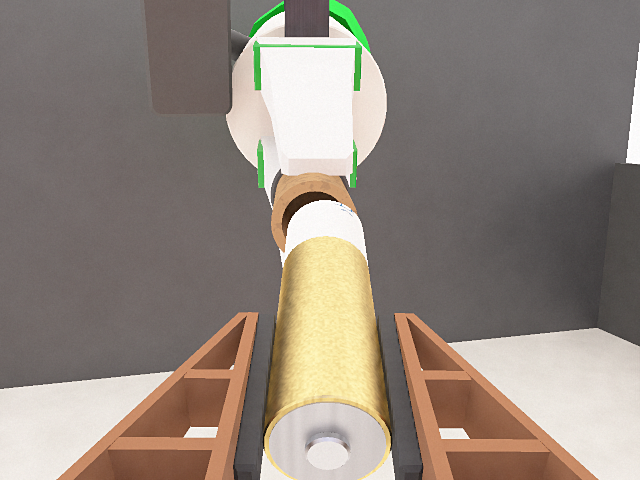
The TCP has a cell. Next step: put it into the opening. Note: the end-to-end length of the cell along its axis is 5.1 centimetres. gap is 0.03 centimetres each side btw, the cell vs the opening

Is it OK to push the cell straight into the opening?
No. Swing the cell's back end 3° to the right and 13° toward the top of the picture, pivoting on its tip. Move the cell 1.2 mm to the left and 3.0 mm toward the bottom of the picture. Then slide it straight in.
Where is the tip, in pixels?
(325, 234)
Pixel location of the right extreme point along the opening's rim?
(347, 223)
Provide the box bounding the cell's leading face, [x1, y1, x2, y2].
[287, 199, 362, 266]
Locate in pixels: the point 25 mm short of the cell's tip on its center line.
(326, 311)
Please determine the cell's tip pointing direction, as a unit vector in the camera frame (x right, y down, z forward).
[0.00, -0.48, 0.88]
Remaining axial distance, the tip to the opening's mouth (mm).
Hard to tell when looking along the axis: about 10 to 23 mm. A look from the side would help.
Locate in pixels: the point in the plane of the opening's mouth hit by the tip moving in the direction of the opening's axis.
(320, 210)
